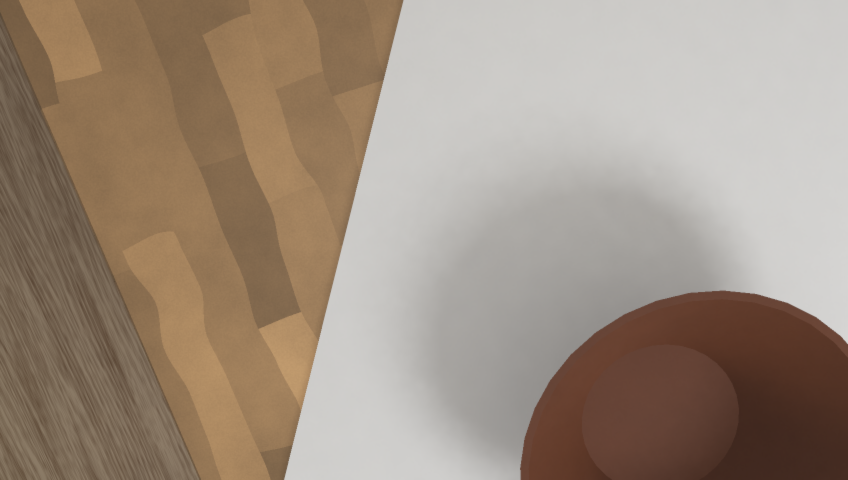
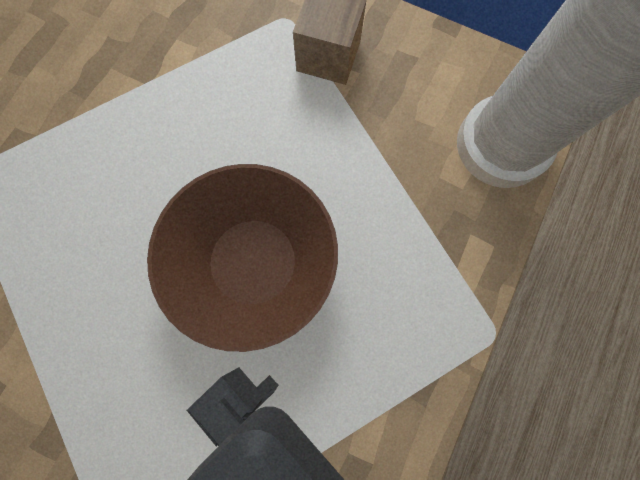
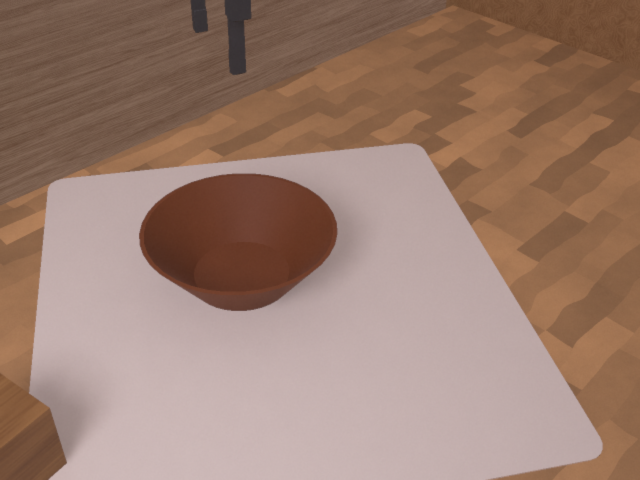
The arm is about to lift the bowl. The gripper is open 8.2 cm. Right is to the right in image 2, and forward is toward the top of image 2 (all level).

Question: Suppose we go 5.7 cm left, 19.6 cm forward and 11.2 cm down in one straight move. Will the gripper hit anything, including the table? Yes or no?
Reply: Yes
